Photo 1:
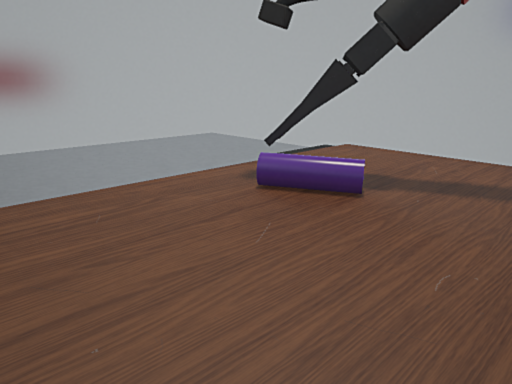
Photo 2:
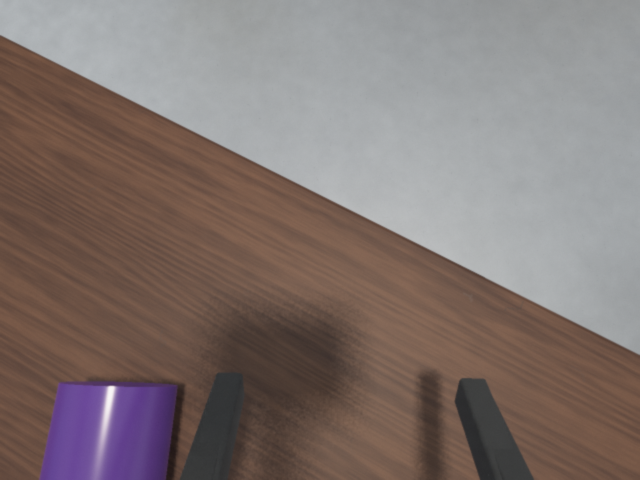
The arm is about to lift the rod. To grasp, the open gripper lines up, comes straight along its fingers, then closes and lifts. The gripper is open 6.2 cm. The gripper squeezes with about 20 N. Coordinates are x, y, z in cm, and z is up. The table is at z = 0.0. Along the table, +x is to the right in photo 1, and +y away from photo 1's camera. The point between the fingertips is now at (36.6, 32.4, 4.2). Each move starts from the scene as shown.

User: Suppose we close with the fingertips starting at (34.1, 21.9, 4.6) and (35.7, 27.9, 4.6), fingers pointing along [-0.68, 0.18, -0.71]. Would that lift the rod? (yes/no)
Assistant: no

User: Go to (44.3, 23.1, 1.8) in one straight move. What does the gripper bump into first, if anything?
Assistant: The rod

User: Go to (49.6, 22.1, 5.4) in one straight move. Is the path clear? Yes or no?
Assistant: Yes

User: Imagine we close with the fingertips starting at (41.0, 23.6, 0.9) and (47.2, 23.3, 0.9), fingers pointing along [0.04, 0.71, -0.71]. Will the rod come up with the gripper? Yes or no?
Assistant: No

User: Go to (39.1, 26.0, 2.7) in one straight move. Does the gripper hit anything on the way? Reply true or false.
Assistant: true

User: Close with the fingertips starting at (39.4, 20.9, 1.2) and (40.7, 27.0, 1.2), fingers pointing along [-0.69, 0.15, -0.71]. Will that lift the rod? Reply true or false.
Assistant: true

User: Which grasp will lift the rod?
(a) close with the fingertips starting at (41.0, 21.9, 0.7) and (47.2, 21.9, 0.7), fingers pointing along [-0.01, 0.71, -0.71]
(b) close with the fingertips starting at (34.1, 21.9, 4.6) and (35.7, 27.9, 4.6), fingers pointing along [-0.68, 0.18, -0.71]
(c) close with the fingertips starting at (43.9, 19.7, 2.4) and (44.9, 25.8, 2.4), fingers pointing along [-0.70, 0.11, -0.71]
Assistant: (c)

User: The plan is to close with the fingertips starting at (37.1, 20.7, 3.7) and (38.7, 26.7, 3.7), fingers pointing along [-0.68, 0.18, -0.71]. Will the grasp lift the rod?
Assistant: No

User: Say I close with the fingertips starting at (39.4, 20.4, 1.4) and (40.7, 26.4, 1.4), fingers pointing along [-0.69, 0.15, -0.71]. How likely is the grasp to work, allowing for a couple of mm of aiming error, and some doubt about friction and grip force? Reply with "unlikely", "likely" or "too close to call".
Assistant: likely

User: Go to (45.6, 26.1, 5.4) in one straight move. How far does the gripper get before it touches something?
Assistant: All the way
